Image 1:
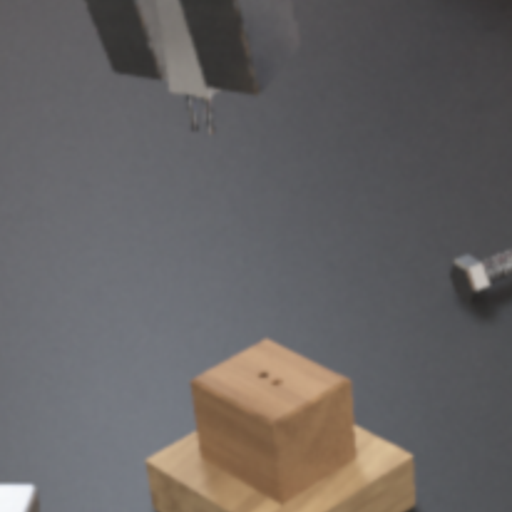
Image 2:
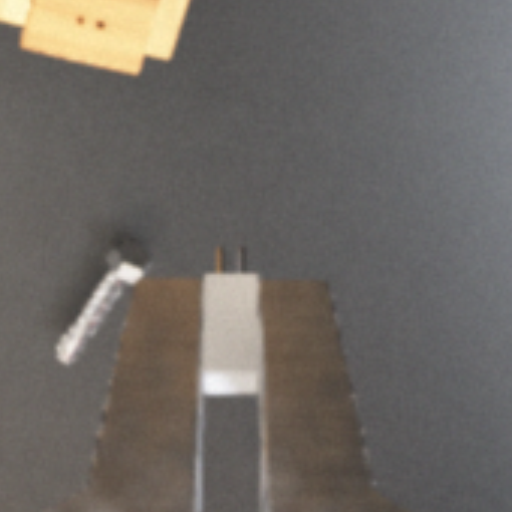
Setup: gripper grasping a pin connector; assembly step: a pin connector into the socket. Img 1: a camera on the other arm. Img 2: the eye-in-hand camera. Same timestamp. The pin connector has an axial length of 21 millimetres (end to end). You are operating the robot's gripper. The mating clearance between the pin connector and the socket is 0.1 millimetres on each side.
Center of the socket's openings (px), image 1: (269, 378)
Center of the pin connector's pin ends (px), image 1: (203, 131)
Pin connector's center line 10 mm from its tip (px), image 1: (193, 59)
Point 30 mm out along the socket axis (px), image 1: (246, 158)
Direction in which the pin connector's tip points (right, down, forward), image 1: [0.08, 0.85, 0.51]
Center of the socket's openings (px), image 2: (89, 23)
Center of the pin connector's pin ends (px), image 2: (231, 249)
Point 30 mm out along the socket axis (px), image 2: (66, 181)
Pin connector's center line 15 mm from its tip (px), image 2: (231, 341)
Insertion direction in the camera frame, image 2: [0.02, -0.63, 0.77]
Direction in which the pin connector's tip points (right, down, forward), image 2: [0.01, -0.61, 0.79]
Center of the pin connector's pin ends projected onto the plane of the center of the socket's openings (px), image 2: (232, 126)
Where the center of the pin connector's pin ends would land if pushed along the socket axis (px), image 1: (221, 289)
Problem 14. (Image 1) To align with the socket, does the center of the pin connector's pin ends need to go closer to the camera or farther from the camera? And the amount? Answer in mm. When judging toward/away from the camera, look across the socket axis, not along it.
24 mm closer
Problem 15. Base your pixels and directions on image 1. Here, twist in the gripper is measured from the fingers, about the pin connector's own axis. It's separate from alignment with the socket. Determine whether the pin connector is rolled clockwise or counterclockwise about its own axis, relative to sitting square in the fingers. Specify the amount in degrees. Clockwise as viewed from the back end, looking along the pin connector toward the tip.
Hard to tell from this view: probably between 8.0 deg clockwise and 19.0 deg counterclockwise. A closer look or another angle would help.
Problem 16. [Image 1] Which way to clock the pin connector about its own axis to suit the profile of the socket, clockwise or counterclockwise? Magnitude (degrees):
Hard to tell from this view: probably between 29.0 deg clockwise and 1.0 deg clockwise. I'd look again from closer, or from another side.
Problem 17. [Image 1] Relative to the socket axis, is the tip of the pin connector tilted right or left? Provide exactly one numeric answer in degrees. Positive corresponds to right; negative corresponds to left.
+1.1
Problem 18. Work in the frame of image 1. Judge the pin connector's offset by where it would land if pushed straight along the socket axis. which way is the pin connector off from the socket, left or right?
left
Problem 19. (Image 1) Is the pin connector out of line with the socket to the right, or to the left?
left
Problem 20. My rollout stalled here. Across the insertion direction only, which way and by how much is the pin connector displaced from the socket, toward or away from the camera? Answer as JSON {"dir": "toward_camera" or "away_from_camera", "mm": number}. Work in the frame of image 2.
{"dir": "away_from_camera", "mm": 15}
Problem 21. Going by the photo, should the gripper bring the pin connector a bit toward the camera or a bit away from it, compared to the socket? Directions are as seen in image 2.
A bit toward the camera, 15 mm.
